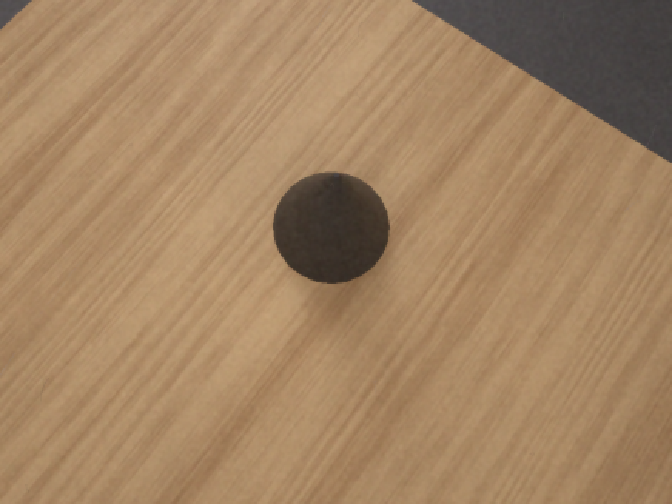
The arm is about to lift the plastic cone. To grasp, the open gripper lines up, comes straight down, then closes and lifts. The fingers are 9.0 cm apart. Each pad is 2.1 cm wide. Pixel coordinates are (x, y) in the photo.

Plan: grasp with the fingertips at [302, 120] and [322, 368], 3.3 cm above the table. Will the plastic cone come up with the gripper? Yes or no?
Yes
